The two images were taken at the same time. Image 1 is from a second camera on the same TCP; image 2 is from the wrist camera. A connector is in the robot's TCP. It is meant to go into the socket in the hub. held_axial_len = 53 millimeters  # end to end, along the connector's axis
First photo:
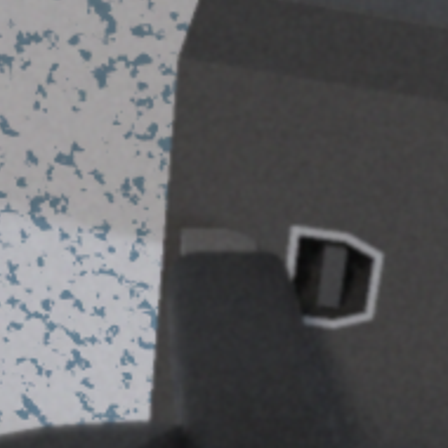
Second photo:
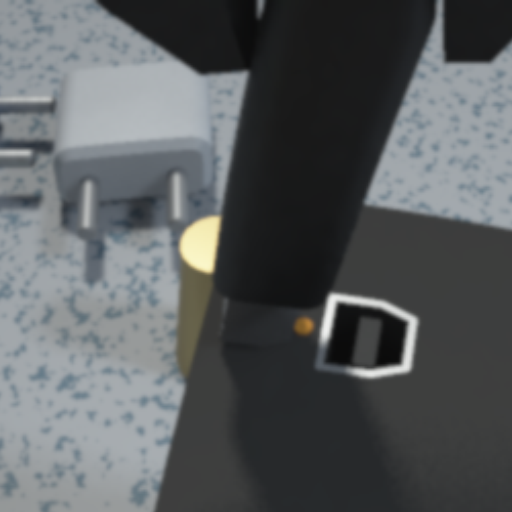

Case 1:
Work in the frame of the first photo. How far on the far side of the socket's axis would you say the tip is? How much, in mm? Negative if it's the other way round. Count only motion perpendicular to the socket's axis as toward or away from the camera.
-1.1
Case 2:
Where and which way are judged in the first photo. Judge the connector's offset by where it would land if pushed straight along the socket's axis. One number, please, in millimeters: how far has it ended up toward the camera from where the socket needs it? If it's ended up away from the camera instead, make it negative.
+1.1 mm
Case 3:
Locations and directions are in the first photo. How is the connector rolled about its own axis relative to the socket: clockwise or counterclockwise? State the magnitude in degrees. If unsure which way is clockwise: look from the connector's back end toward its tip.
counterclockwise, 6°
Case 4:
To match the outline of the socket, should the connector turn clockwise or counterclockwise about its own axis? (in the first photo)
clockwise
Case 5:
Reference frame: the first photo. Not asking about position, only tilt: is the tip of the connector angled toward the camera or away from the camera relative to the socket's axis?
toward
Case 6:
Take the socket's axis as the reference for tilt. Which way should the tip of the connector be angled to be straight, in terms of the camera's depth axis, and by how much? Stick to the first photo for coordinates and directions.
Away from the camera, 5°
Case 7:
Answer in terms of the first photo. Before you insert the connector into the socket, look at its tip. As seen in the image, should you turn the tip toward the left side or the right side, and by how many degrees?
The right side, 8 degrees
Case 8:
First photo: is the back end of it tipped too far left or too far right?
right
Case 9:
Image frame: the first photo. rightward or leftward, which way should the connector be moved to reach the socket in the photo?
rightward
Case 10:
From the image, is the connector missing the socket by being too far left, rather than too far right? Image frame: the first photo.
Yes
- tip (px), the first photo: [218, 264]
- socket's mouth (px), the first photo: [331, 280]
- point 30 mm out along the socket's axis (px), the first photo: [338, 406]
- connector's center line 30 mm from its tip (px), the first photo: [248, 418]
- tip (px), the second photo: [258, 314]
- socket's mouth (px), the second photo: [367, 337]
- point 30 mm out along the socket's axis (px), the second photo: [402, 123]
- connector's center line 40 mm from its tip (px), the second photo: [335, 35]
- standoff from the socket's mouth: 0.8 mm
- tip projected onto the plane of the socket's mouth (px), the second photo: [257, 319]
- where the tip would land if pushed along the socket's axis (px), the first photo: [218, 261]
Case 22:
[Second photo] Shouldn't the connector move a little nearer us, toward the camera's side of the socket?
Yes
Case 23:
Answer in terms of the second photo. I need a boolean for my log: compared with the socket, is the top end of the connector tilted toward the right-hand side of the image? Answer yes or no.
yes
